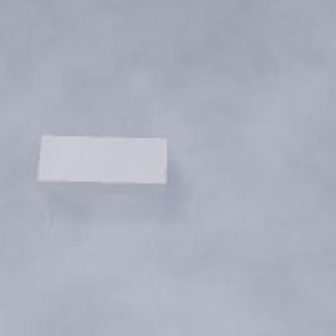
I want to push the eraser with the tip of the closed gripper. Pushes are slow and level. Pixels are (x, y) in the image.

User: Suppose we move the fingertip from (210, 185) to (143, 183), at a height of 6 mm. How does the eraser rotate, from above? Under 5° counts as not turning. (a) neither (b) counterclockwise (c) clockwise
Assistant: c

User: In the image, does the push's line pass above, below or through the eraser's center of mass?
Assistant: Below it

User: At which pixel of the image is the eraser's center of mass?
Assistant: (103, 165)

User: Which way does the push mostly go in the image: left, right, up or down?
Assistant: left
